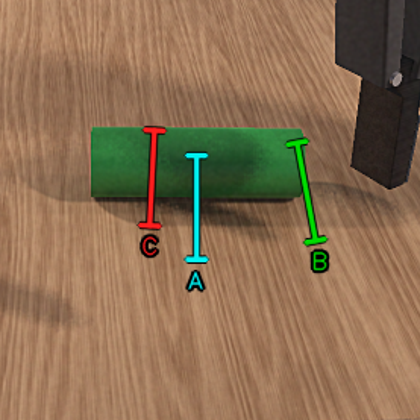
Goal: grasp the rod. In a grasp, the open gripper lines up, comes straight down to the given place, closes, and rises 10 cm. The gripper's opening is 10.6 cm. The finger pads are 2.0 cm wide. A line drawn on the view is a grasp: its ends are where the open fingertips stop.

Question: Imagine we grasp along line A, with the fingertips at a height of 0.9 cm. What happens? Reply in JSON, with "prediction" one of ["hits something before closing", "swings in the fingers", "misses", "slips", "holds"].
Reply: {"prediction": "holds"}
